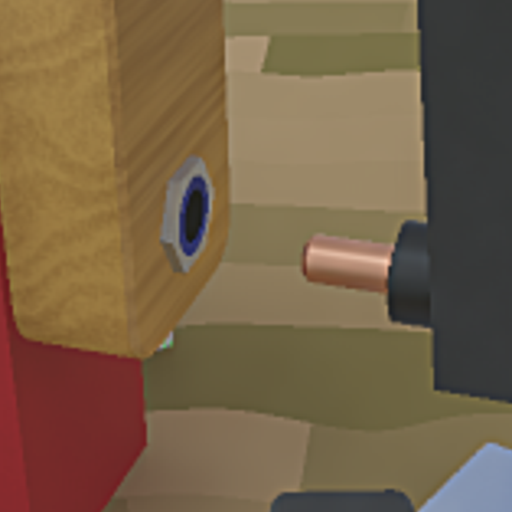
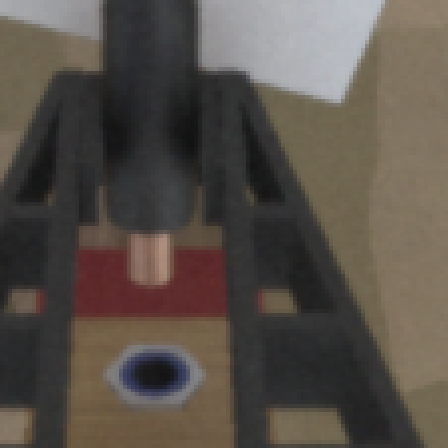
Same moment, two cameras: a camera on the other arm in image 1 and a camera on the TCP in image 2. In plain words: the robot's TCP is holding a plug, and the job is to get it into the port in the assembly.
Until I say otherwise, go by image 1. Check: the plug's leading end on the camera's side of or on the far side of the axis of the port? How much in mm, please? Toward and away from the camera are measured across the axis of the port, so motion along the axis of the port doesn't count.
2.3 mm to the far side
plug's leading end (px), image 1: [306, 257]
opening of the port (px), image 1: [193, 215]
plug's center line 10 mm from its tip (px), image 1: [391, 269]
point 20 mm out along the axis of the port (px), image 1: [361, 239]
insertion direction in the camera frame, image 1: [-0.93, -0.15, 0.34]
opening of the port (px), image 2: [155, 373]
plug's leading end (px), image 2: [150, 277]
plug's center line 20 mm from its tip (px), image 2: [150, 147]
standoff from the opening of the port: 13.3 mm
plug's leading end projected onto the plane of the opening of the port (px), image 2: [150, 355]
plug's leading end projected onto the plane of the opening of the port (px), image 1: [196, 241]
